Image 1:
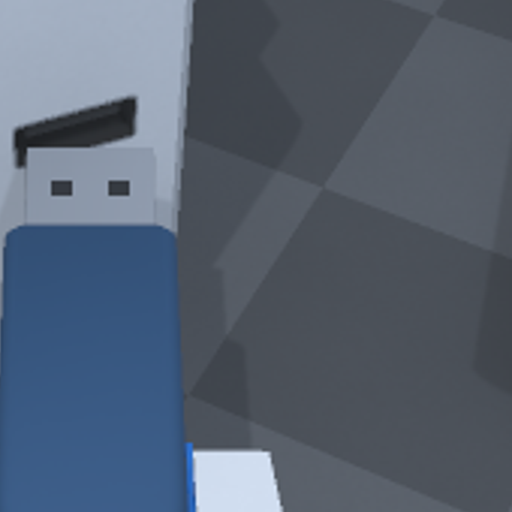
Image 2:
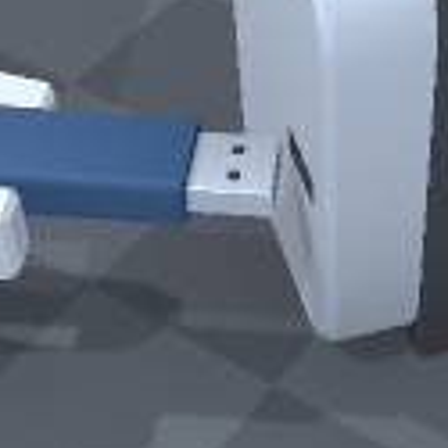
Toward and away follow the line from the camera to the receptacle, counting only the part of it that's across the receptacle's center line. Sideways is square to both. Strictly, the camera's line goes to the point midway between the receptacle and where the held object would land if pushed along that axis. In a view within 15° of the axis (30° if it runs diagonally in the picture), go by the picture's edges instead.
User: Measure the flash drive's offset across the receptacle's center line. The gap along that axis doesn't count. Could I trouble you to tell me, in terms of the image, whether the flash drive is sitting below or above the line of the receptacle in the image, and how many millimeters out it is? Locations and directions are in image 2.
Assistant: Below, 0.7 mm
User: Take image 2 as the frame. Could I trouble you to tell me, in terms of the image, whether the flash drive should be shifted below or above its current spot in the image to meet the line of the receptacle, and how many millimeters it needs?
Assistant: Above, 0.7 mm
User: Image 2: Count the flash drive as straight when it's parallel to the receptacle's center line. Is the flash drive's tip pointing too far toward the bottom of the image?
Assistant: Yes
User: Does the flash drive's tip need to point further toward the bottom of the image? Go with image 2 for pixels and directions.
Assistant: No
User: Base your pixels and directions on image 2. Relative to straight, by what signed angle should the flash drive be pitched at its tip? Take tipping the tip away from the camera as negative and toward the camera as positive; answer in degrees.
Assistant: -15°
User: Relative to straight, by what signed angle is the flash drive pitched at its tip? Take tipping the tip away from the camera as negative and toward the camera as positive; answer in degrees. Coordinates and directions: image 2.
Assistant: +15°
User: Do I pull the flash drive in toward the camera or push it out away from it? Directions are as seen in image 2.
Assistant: Pull it in toward the camera, 0.6 mm.
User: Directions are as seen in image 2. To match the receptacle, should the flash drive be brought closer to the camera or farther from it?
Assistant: Closer
